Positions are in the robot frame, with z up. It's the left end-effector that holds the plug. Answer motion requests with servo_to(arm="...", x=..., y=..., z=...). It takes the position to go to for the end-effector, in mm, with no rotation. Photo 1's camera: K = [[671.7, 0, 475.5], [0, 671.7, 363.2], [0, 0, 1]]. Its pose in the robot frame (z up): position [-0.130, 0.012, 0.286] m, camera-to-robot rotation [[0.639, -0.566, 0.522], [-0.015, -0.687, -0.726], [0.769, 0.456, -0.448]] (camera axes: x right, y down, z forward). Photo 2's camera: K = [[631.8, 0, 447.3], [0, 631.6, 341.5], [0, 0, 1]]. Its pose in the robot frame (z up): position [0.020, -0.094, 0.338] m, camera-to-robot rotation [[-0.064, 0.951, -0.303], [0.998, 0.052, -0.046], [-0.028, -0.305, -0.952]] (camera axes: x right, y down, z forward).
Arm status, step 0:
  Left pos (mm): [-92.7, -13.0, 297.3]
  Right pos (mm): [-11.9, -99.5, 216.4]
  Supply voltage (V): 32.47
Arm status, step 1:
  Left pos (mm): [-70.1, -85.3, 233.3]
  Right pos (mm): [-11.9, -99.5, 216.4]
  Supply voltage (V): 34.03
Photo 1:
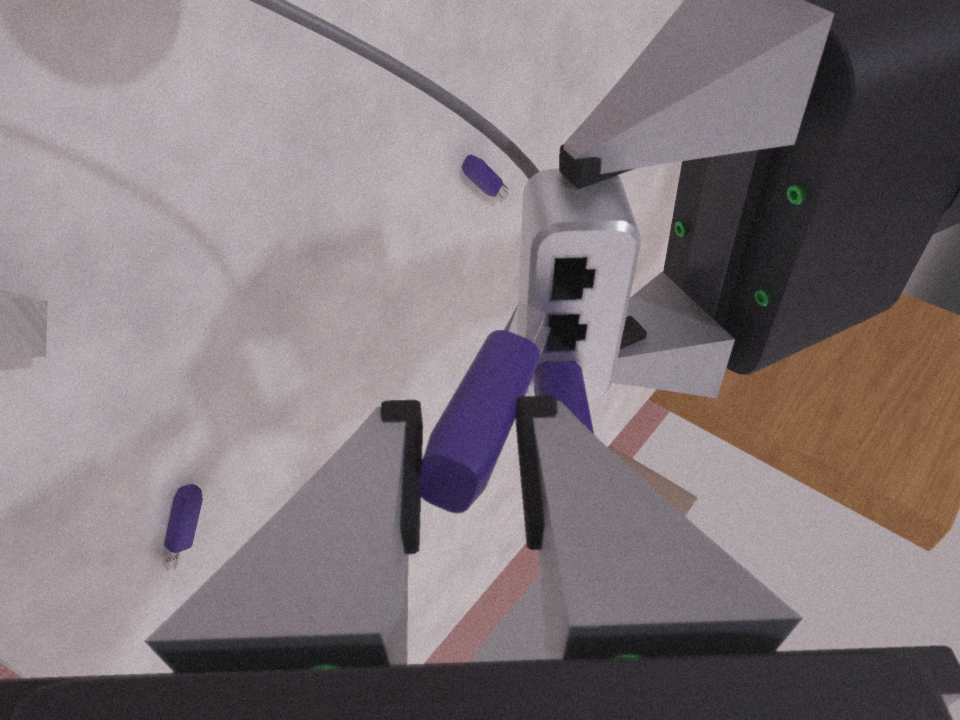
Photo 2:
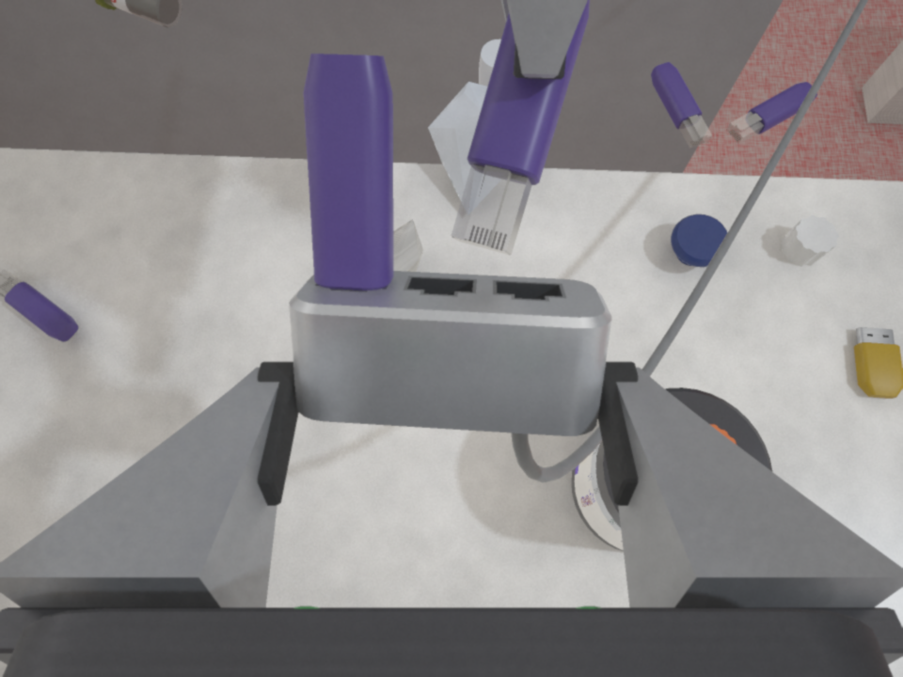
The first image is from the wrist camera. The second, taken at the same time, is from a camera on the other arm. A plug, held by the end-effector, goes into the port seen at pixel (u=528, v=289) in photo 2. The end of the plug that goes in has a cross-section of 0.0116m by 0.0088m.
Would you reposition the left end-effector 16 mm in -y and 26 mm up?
servo_to(arm="left", x=-70.1, y=-101.3, z=259.3)
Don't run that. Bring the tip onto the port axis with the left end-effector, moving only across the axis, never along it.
servo_to(arm="left", x=-63.6, y=-75.9, z=240.7)
